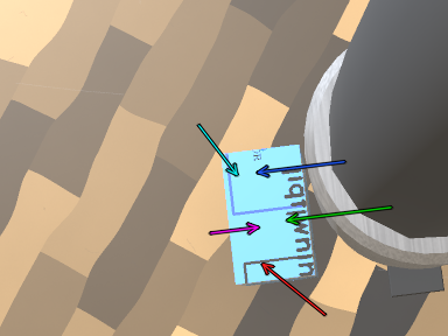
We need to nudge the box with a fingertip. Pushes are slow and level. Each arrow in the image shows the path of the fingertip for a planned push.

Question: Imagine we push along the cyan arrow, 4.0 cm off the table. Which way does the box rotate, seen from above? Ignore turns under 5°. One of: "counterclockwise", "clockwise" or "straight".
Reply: straight

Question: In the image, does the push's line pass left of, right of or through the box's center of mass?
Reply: Through it

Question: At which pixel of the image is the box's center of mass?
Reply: (272, 219)

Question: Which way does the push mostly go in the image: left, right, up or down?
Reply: down

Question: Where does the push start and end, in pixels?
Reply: From (198, 125) to (236, 174)
